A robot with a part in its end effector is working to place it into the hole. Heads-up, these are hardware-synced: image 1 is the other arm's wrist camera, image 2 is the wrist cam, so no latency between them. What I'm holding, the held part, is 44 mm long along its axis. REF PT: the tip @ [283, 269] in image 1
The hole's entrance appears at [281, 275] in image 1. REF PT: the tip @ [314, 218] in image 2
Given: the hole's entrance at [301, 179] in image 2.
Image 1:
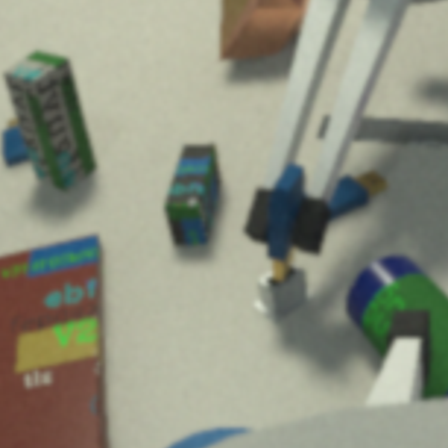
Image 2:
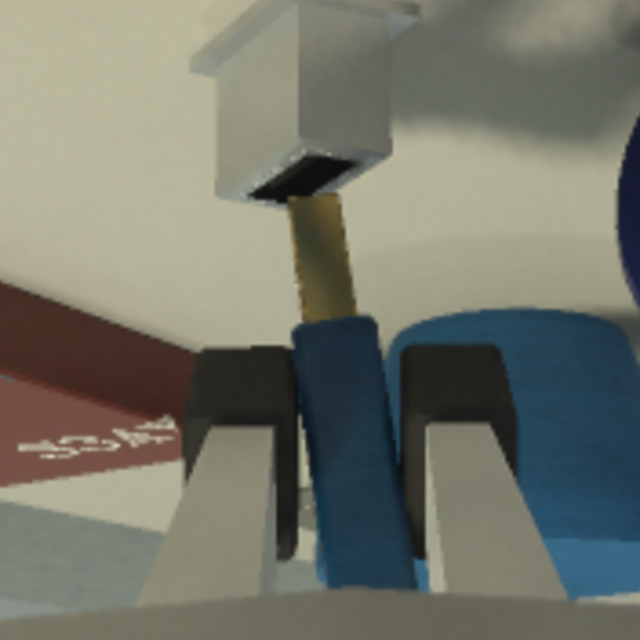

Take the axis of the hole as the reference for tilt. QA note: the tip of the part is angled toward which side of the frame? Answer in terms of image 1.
Left
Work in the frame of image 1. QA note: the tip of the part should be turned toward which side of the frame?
Right
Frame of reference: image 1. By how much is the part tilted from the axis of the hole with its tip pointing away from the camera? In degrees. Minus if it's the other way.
3
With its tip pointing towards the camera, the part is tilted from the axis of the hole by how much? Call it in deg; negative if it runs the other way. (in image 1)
-3
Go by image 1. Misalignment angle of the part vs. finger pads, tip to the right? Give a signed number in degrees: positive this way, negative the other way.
-8
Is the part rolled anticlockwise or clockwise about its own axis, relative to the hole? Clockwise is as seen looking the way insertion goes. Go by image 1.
Anticlockwise
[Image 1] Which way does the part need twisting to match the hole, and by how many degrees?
Clockwise, 29°
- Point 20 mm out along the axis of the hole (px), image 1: [276, 235]
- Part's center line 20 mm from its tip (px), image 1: [285, 229]
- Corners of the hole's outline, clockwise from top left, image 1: [264, 280], [290, 263], [298, 270], [272, 287]
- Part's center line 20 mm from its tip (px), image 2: [347, 436]
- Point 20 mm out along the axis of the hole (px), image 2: [301, 399]
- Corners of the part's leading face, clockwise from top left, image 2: [286, 197], [338, 190], [340, 237], [291, 244]
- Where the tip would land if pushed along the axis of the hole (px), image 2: [314, 179]
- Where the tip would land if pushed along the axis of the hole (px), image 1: [284, 276]
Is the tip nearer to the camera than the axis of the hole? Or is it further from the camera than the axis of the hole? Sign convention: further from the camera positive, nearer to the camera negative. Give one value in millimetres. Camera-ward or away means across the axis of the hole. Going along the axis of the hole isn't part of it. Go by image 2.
0
